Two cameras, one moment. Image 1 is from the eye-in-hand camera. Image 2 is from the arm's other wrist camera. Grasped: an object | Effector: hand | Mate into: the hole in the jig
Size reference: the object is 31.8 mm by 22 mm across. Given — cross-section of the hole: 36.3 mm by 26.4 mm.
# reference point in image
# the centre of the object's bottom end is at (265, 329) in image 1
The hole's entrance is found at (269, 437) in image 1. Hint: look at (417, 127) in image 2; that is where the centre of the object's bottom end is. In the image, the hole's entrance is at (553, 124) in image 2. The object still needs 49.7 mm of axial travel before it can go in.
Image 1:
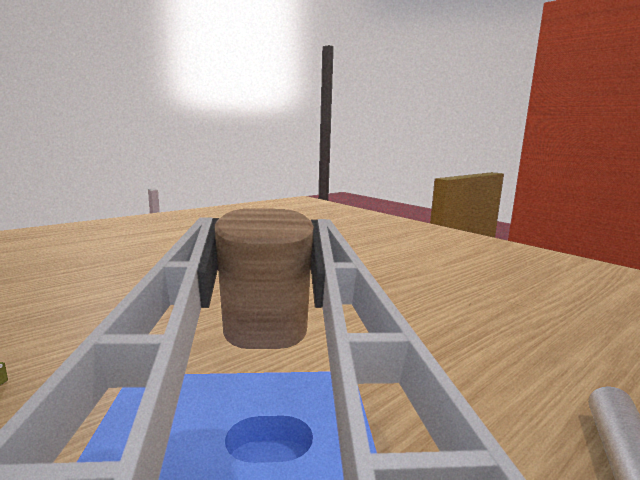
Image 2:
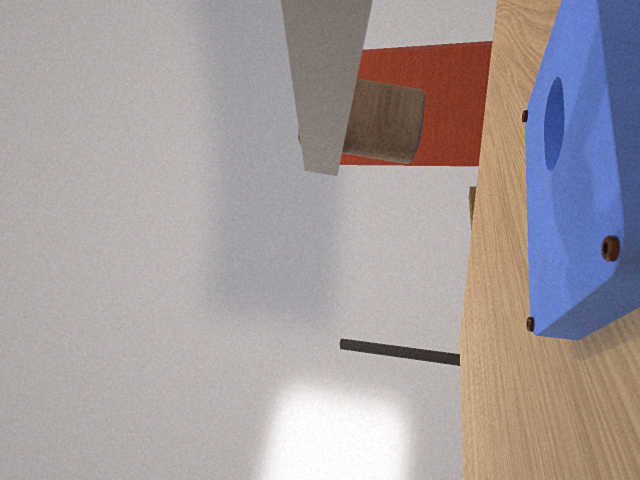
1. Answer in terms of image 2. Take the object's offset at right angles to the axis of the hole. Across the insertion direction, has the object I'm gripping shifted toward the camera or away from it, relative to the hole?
It has shifted toward the camera.
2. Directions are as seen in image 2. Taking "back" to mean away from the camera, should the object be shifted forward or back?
back
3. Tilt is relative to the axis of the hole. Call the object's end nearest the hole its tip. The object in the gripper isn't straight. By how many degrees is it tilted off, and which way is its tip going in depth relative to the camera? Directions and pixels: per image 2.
12°, tip away from the camera
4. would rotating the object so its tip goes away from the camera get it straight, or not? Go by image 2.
no
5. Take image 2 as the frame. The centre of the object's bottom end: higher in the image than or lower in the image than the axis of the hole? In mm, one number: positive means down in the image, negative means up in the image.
0
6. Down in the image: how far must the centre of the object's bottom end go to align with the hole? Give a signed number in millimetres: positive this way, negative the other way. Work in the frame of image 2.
0
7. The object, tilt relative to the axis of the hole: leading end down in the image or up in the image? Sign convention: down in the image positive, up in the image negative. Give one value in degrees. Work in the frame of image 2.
10
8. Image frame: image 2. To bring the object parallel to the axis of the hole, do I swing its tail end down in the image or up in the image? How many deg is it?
10° down
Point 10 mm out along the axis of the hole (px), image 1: (269, 416)
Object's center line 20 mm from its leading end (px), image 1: (265, 288)
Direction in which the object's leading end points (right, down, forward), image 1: [-0.05, 0.86, 0.51]
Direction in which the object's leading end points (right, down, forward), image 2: [0.98, 0.18, -0.04]
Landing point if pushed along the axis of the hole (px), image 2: (554, 125)
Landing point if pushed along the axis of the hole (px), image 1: (266, 439)
